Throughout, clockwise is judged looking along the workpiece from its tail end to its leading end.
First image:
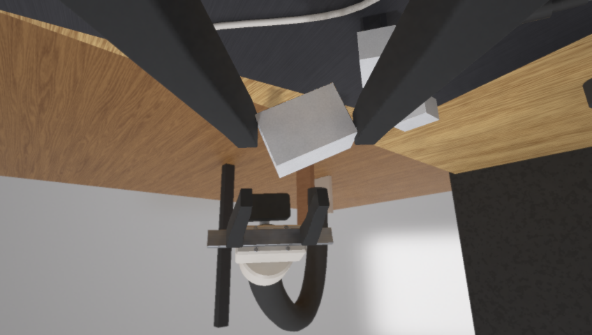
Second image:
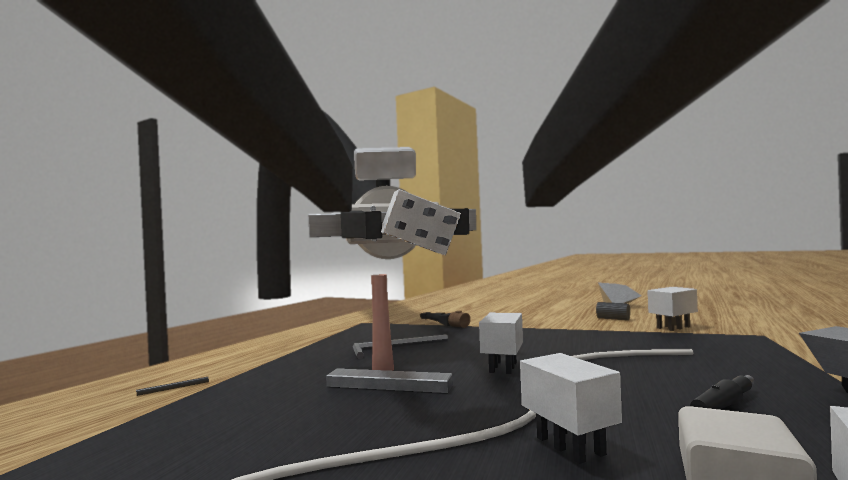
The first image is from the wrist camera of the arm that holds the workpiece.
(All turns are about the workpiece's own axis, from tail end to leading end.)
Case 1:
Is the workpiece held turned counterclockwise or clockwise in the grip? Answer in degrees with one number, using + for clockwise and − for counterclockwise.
-23
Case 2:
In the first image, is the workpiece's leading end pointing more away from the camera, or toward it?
Away
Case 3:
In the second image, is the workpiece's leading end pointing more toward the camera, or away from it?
Toward
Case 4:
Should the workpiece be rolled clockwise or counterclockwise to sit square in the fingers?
Clockwise
